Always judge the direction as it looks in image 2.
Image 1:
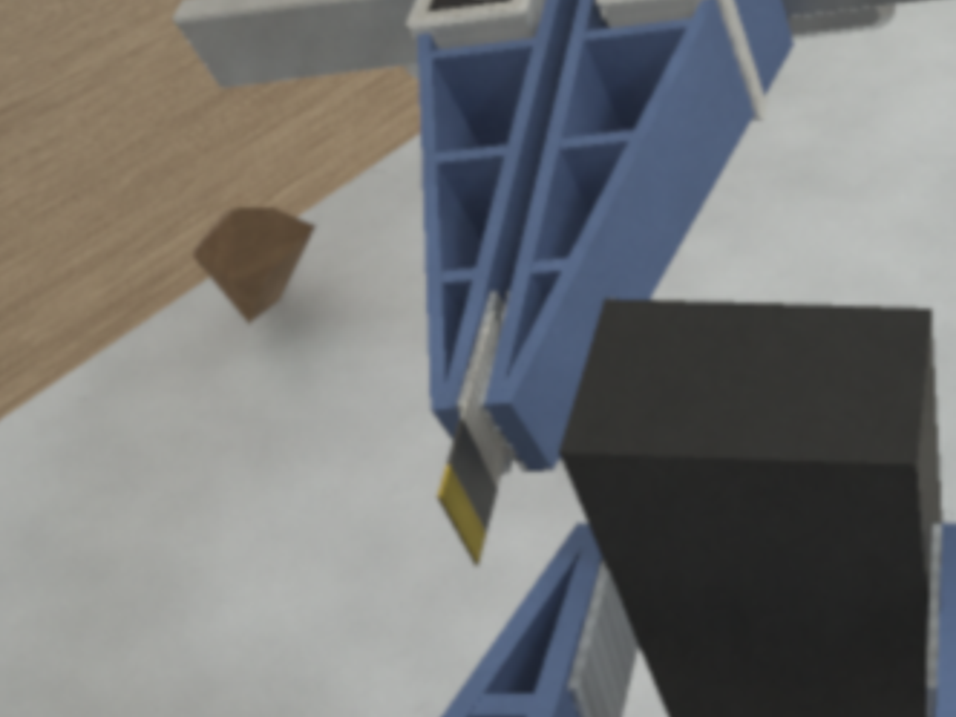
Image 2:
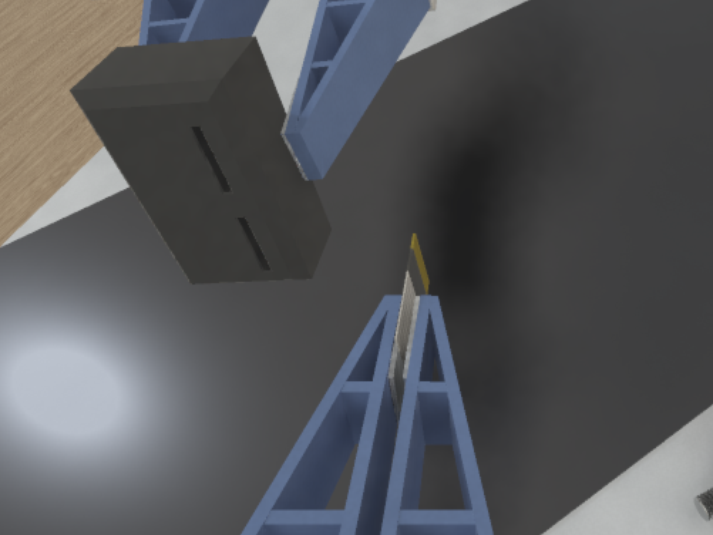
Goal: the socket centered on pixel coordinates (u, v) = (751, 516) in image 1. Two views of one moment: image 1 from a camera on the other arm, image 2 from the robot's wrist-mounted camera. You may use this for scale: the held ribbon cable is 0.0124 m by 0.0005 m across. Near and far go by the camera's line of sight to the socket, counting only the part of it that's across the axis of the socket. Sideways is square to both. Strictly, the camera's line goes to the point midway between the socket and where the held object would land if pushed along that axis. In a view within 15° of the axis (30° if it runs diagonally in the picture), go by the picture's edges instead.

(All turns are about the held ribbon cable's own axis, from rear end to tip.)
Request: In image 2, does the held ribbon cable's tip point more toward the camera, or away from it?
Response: Away
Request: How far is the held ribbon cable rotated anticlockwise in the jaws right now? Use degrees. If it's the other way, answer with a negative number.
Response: 7
